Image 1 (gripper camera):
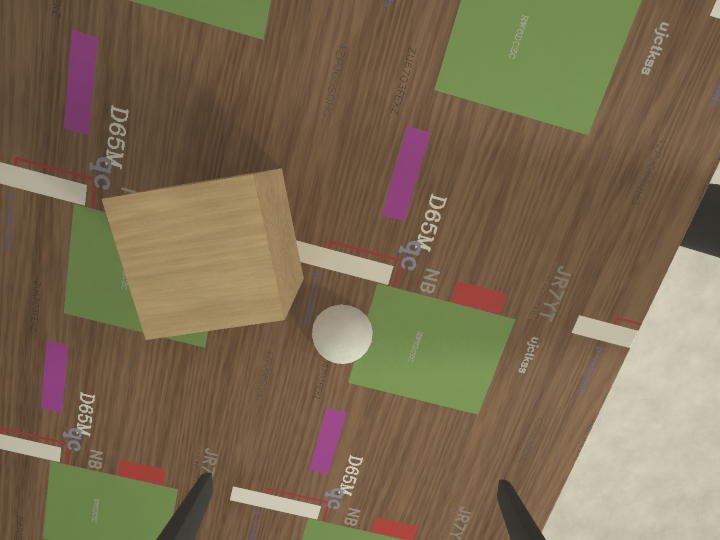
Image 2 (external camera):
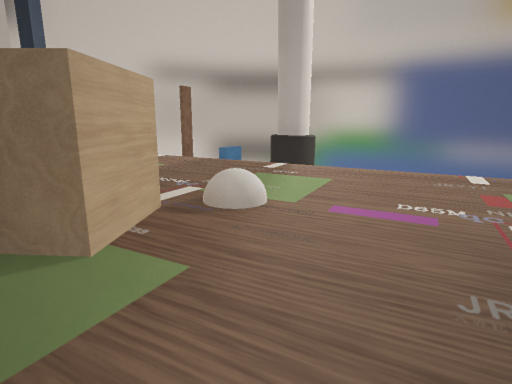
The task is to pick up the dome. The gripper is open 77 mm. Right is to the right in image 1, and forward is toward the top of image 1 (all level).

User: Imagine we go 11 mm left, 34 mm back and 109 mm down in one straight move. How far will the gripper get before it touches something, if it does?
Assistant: All the way
